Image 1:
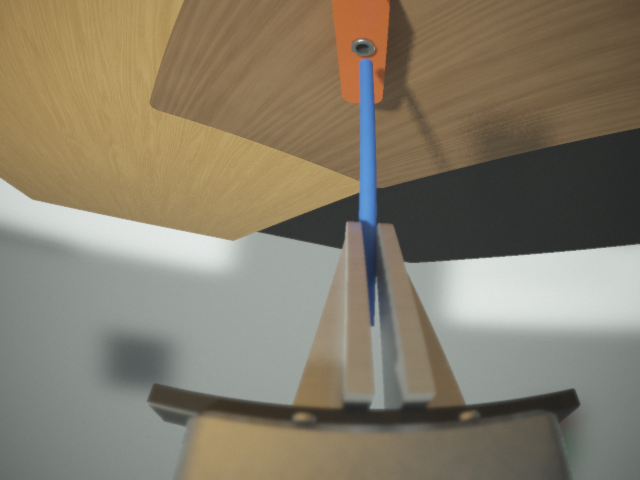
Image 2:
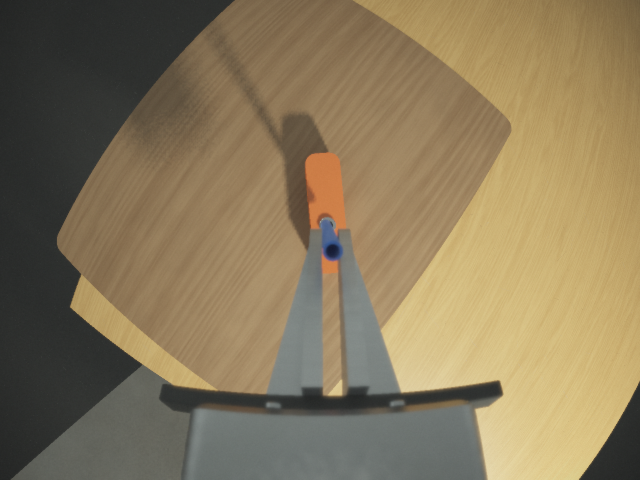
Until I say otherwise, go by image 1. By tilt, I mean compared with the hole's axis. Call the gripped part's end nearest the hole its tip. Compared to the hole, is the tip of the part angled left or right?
Left.
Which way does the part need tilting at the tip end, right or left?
Right
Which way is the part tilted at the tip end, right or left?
Left
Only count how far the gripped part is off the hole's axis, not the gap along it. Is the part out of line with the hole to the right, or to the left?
right
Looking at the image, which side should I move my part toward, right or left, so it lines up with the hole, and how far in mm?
Left, 2.2 mm
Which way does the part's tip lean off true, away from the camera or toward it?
Away
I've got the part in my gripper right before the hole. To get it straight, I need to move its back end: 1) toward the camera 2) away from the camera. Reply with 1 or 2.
2
